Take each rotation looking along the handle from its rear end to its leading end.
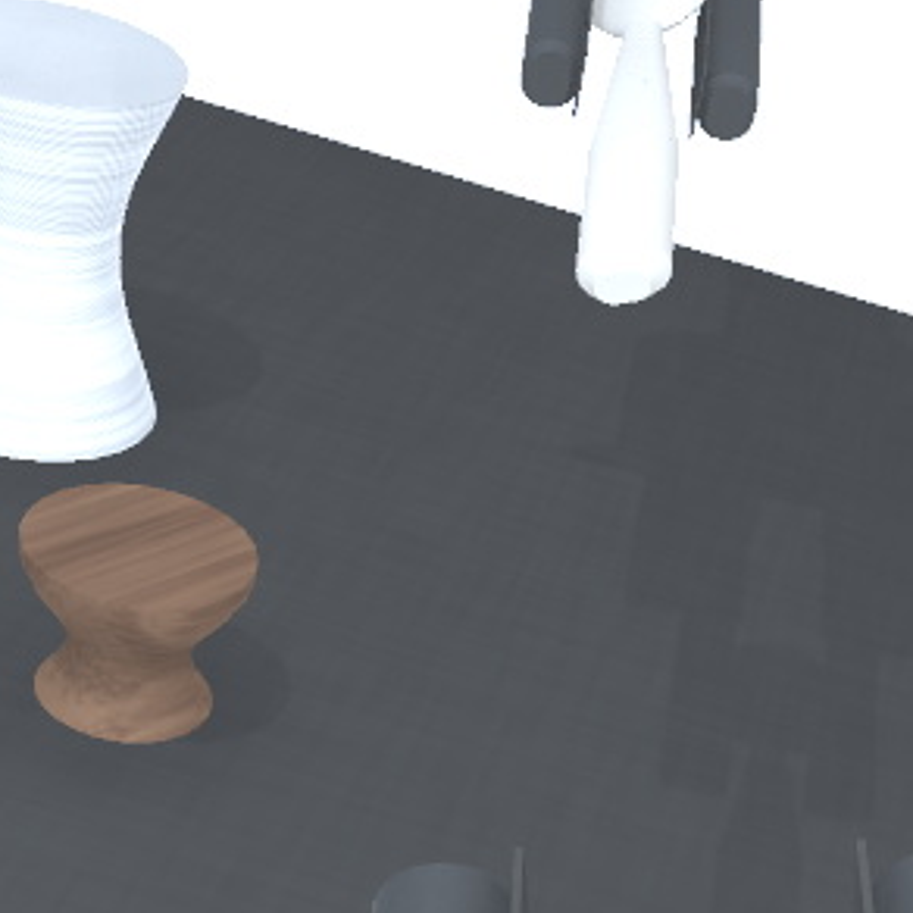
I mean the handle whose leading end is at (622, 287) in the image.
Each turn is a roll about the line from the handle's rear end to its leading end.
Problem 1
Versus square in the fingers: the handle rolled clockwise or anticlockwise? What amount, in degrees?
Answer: 22° clockwise
